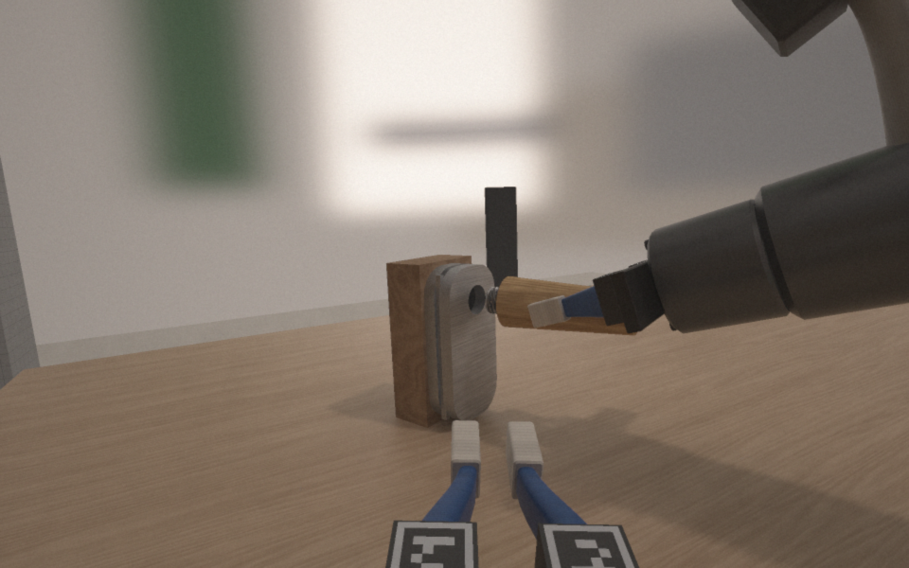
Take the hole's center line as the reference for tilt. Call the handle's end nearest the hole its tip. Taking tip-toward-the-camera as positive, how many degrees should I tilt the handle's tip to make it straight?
-5 degrees
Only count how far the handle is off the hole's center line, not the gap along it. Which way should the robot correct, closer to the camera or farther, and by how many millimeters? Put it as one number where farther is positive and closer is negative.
-4.9 mm
